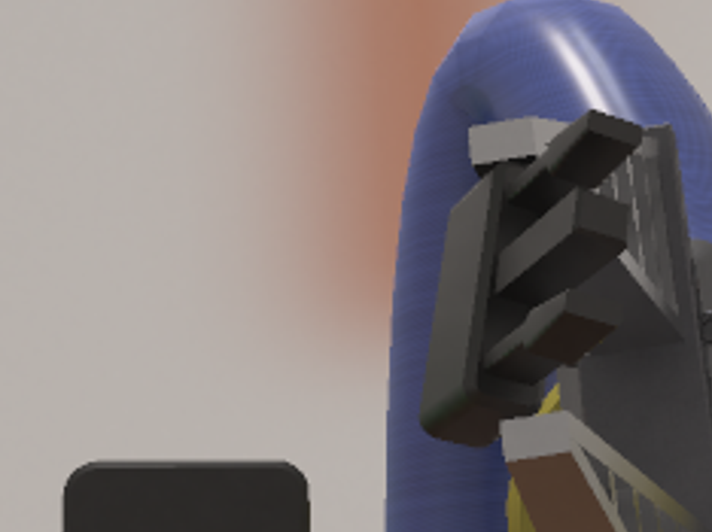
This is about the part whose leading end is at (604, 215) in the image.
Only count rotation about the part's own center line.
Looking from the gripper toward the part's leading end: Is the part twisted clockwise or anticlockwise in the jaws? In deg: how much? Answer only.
14° anticlockwise

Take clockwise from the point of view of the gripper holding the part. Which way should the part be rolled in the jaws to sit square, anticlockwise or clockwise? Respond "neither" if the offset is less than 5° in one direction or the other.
Clockwise

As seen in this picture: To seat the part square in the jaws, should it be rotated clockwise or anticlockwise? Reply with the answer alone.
Anticlockwise

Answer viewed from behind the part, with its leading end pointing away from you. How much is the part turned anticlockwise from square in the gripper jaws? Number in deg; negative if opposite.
14
